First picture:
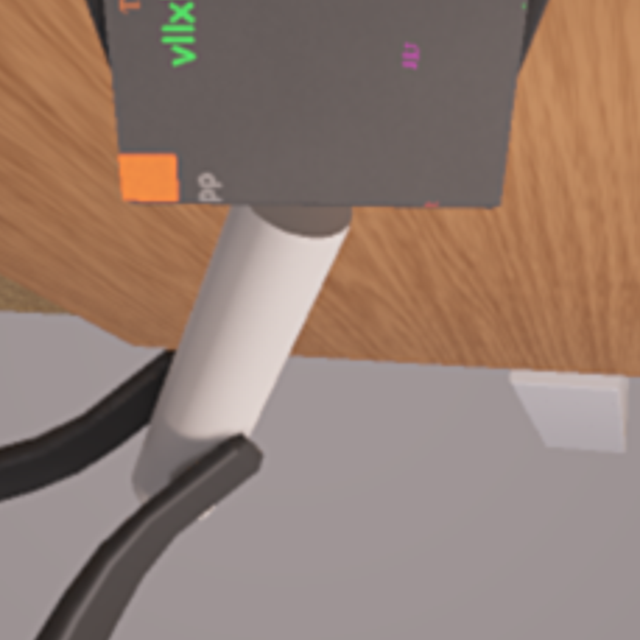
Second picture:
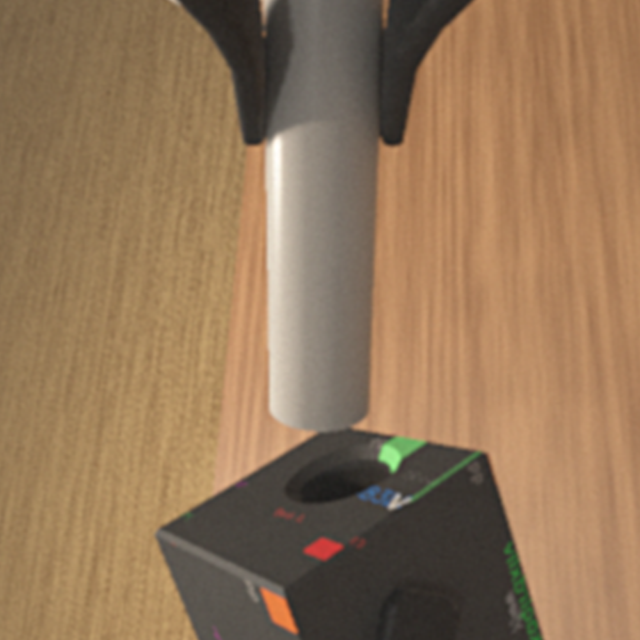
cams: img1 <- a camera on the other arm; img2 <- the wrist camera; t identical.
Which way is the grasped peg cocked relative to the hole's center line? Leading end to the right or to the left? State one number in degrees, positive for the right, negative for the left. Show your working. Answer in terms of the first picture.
Leading end at [297, 197]
50 mm back along its center line: [196, 435]
If it were straight, that would be at [294, 488]
The difference has a component of 100.6 px to the left
At about 6.51 px/mm, that's 100.6 / 6.51 = 15.5 mm
Its tail end leans asin(15.5 / 50) = 18° that way, so its leading end points to the right
So: 18
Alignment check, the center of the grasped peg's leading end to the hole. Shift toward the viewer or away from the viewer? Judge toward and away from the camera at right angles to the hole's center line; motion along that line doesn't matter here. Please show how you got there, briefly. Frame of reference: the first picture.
The first picture: leading end at [297, 197], hole at [311, 106]
The second picture: leading end at [319, 406], hole at [341, 472]
Let g be the gap along the axis, d the offset away from the first picture's camera, and s the offset to the right in the first picture
s ≈ -1.5 mm
In the first picture it looks 11.1 mm out along the axis: 0.91 g - 0.41 d = 11.1
In the second picture it looks 0.1 mm across the axis (right is positive): 0.86 d - 0.52 s = 0.1
Solving: g = 11.8 mm, d = -0.8 mm
So: Away
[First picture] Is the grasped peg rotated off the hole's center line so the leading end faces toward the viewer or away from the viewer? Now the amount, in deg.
Toward, 10°
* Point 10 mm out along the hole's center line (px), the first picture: [309, 181]
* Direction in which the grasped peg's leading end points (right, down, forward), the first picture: [0.31, -0.68, -0.66]
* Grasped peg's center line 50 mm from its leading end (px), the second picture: [323, 54]
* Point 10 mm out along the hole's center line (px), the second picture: [321, 414]
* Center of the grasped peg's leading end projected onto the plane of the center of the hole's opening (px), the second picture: [343, 476]
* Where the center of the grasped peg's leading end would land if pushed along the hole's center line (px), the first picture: [297, 109]
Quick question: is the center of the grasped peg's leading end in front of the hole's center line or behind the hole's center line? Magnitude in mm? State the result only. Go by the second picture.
In front, 1.7 mm
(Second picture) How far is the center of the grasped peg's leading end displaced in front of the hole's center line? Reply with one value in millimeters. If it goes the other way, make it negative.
1.7
